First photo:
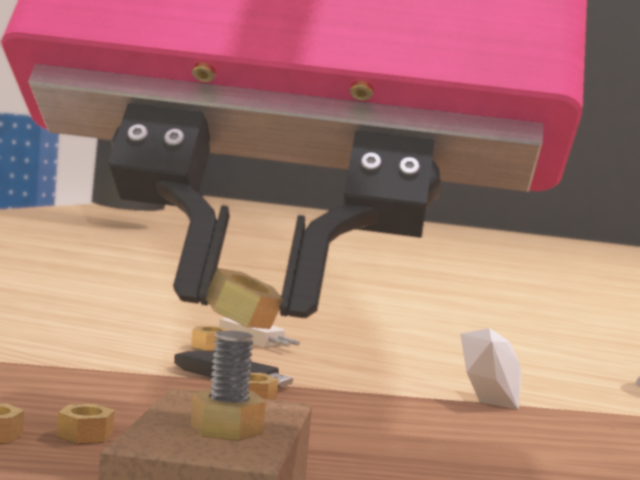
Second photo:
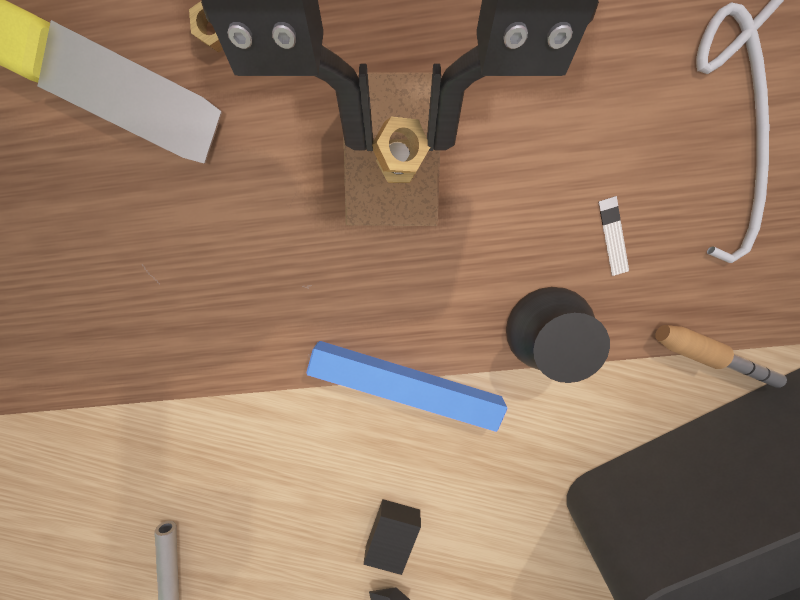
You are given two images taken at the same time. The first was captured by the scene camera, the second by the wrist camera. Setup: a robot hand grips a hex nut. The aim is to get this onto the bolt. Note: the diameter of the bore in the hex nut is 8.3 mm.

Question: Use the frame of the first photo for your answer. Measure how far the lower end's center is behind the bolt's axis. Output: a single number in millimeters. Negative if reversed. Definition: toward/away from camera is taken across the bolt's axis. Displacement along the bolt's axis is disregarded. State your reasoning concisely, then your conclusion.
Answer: Lower end at (237, 314), bolt at (234, 334)
Gap along the axis ≈ 3.8 mm
Pushed straight on, it lands at (235, 332)
Its miss has a component of 1.6 px away from the viewer
Scale that way ≈ 1.02 px/mm
Offset = 1.6 / 1.02 = 1.6 mm
Final answer: 1.6

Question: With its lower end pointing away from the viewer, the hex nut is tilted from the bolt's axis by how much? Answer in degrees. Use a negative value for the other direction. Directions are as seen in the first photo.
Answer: 5

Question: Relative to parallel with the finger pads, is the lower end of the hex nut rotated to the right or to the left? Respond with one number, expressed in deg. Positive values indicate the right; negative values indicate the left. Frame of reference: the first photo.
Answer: -18

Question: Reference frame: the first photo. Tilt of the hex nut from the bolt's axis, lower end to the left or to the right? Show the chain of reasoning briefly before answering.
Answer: Lower end at (237, 314)
10 mm back along its center line: (257, 269)
If it were straight, that would be at (241, 264)
The difference has a component of 16.5 px to the right
At about 5.05 px/mm, that's 16.5 / 5.05 = 3.3 mm
Its rear end leans asin(3.3 / 10) = 19° that way, so its lower end points to the left
Final answer: Left
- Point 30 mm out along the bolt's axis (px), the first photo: (246, 183)
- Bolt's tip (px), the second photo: (397, 155)
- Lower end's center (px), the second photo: (396, 148)
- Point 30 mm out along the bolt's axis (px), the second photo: (391, 137)
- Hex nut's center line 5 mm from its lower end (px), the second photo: (402, 145)
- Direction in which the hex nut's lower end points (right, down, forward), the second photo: [-0.31, -0.25, 0.92]
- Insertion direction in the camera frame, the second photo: [0.03, -0.25, 0.97]
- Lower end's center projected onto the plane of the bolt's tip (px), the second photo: (397, 150)
